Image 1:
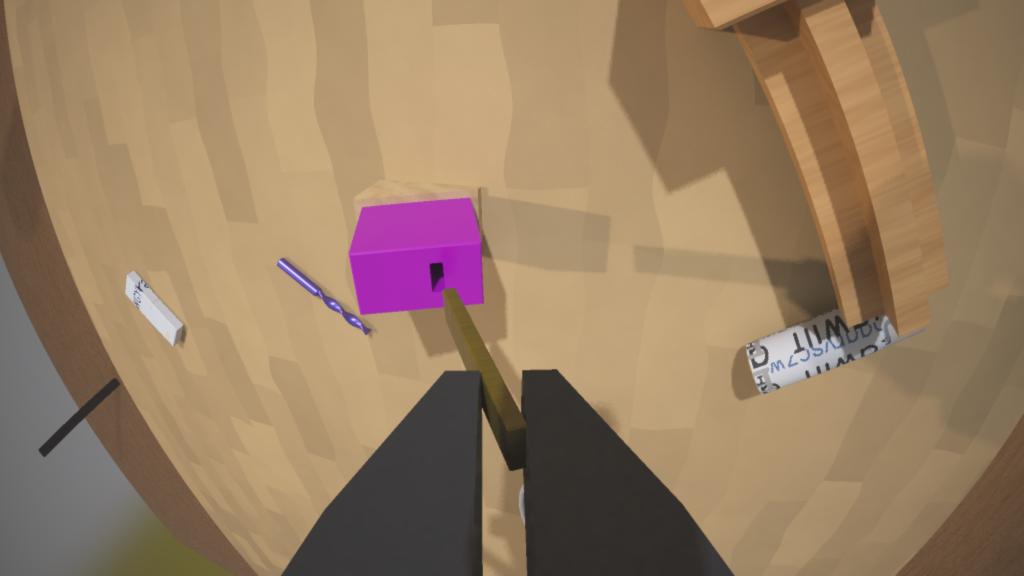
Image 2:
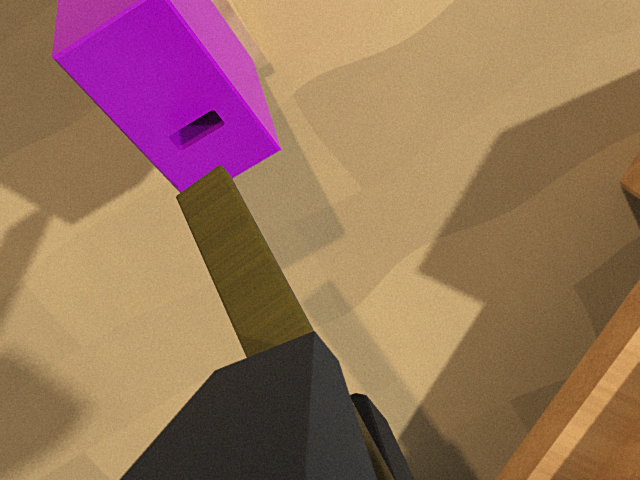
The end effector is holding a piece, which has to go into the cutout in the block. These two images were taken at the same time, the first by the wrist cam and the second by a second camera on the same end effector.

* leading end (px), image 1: (450, 304)
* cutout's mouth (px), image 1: (437, 277)
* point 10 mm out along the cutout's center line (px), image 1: (438, 294)
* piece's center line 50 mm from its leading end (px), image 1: (495, 402)
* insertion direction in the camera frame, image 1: [-0.16, -0.51, 0.85]
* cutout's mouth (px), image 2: (196, 130)
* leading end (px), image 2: (202, 185)
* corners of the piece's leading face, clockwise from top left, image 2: (174, 196), (219, 163), (231, 175), (186, 207)
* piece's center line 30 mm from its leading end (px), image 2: (260, 302)
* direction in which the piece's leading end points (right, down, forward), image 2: [-0.40, -0.65, 0.64]
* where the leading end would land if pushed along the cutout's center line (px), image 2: (196, 147)
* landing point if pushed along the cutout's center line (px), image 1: (448, 283)
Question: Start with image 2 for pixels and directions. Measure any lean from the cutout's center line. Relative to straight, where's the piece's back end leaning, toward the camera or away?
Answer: It's leaning away from the camera.
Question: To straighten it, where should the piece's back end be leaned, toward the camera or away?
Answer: It should be leaned toward the camera.
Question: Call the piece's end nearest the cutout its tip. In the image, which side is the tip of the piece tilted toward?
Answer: Left
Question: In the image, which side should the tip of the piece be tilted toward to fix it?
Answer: Right
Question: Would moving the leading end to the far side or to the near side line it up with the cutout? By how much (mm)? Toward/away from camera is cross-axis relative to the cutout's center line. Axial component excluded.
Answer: near side, 3.9 mm
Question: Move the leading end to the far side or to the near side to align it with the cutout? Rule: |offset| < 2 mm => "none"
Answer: near side
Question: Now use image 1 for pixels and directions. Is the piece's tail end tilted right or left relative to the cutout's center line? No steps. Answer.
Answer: right
